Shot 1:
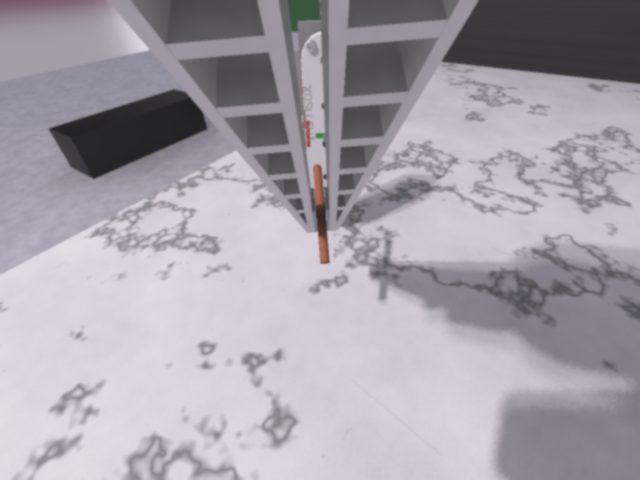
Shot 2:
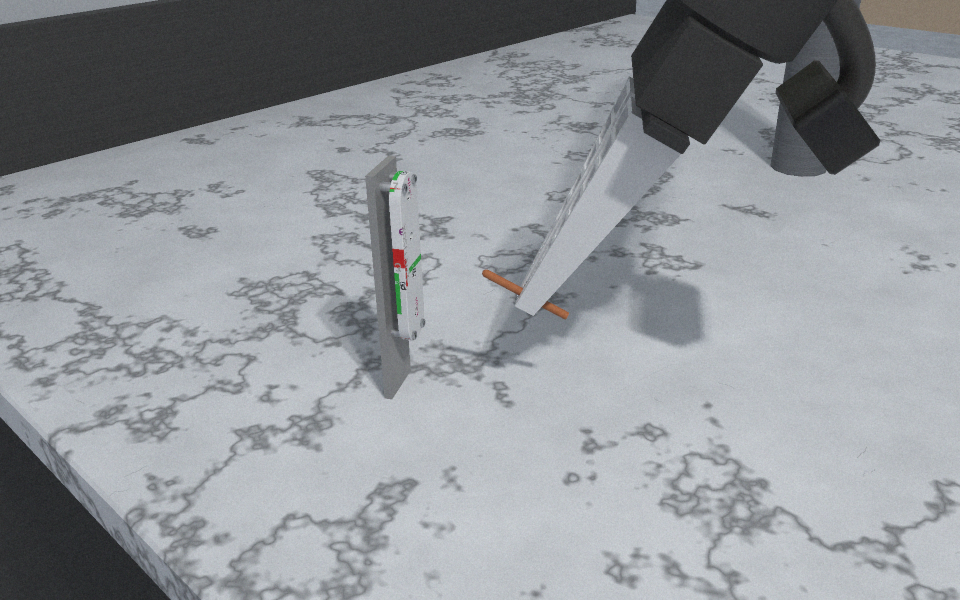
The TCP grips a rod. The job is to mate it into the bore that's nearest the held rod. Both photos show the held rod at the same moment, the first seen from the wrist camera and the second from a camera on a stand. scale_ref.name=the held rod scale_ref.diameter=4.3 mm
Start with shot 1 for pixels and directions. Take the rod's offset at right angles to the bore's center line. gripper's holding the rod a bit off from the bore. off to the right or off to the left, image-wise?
to the left

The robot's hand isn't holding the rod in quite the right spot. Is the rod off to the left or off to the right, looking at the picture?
It's off to the left.

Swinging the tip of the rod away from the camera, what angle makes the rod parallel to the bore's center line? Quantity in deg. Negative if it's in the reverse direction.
27.3

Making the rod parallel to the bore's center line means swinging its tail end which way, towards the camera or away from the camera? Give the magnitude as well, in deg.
27.3° towards

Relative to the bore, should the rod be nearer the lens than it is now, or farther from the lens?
Farther

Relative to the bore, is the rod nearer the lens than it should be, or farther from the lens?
Nearer

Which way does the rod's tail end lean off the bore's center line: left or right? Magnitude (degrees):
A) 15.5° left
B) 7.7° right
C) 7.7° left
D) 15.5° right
D

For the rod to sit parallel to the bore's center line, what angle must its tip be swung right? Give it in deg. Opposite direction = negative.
15.5

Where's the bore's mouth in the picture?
x=326, y=144

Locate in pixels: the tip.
x=317, y=164

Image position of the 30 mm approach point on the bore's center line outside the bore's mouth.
x=320, y=169

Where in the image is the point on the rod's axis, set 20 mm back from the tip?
x=320, y=201

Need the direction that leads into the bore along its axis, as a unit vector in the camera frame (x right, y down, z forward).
[0.11, -0.66, 0.75]

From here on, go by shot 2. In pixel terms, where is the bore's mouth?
x=413, y=274

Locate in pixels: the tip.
x=482, y=271

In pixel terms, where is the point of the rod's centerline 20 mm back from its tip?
x=516, y=289

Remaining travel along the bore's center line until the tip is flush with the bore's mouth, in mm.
37.8 mm

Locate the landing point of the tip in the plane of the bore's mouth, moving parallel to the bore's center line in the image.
x=412, y=263

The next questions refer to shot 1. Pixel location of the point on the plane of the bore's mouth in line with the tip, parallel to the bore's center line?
x=324, y=133
